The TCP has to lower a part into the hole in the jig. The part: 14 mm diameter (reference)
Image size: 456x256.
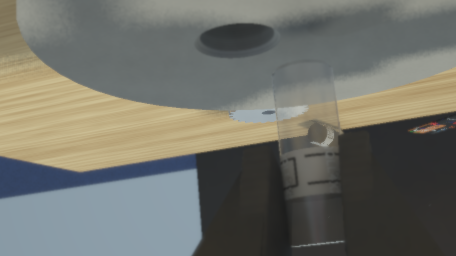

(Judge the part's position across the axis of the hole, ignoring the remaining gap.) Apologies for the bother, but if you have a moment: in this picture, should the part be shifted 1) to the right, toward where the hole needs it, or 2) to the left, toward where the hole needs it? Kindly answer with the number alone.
2

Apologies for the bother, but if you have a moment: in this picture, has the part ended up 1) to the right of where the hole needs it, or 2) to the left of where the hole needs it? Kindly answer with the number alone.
1

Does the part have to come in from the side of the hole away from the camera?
Yes

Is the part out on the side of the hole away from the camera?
Yes
